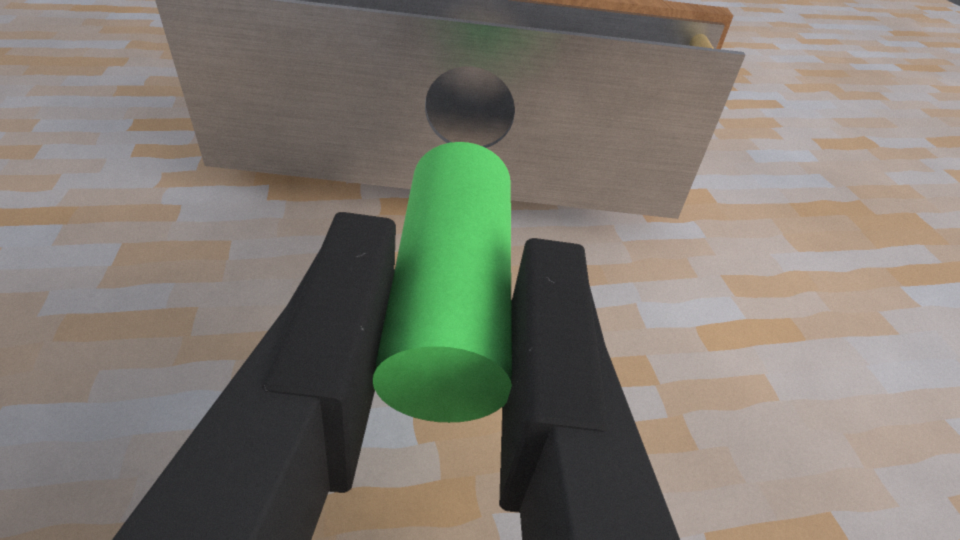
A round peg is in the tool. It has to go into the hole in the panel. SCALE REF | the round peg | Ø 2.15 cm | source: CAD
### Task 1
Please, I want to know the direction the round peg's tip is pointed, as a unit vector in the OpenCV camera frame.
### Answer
[0.03, -0.71, 0.71]
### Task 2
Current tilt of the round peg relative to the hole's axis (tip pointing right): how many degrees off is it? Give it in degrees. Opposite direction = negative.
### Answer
-3
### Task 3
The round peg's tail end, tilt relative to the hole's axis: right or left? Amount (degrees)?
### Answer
right, 3°
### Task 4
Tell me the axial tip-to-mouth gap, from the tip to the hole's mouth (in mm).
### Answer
41.2 mm
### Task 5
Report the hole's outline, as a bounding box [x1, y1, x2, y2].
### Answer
[425, 66, 514, 150]
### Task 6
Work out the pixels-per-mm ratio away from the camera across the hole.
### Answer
3.3
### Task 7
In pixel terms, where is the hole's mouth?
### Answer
(469, 110)
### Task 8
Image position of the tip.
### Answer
(461, 183)
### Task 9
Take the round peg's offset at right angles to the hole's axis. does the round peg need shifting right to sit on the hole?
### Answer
no
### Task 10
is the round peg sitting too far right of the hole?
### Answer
yes
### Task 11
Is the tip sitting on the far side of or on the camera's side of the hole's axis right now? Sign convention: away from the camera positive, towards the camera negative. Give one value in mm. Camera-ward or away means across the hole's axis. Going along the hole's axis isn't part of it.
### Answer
-3.8
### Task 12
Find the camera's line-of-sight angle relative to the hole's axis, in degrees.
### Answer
28°
